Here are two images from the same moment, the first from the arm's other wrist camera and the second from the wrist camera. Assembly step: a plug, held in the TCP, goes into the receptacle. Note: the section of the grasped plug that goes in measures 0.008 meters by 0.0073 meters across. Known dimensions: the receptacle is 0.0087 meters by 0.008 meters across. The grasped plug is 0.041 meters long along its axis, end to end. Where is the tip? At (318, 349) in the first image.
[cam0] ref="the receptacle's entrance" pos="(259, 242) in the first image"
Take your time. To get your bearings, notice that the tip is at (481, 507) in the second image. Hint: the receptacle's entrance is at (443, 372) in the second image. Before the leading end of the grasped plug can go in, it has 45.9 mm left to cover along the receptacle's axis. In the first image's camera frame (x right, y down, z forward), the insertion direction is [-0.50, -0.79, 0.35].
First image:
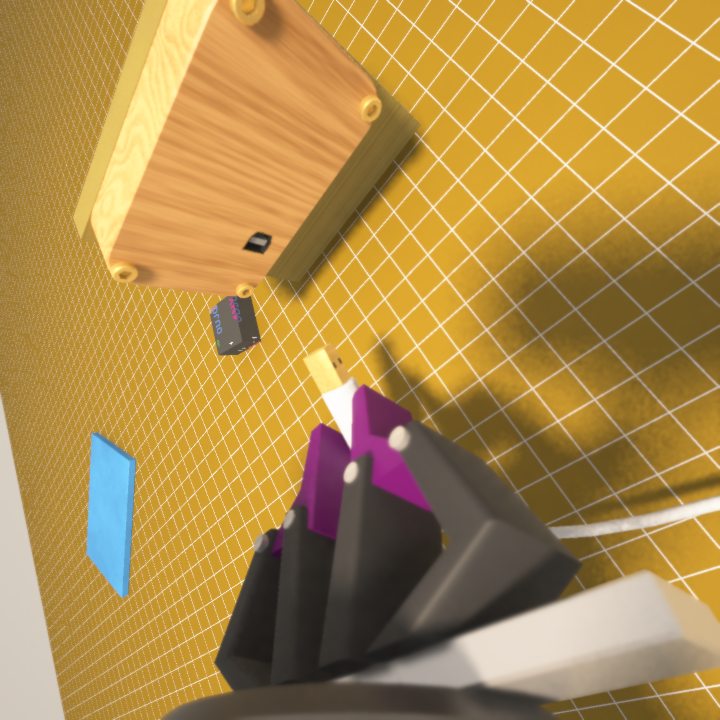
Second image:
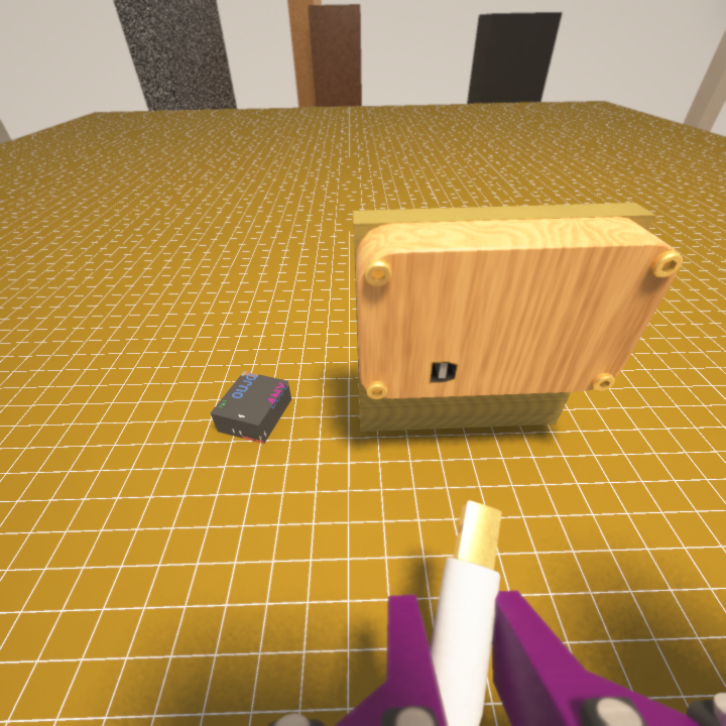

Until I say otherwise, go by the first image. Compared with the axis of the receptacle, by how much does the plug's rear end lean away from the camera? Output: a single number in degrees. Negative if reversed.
+30
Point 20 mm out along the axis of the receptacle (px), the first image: (284, 285)
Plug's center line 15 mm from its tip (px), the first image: (342, 394)
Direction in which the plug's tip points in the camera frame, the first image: [-0.45, -0.88, -0.15]
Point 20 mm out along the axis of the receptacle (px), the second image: (457, 421)
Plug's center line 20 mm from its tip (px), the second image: (466, 607)
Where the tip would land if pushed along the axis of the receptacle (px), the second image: (442, 370)
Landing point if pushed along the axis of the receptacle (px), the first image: (256, 243)
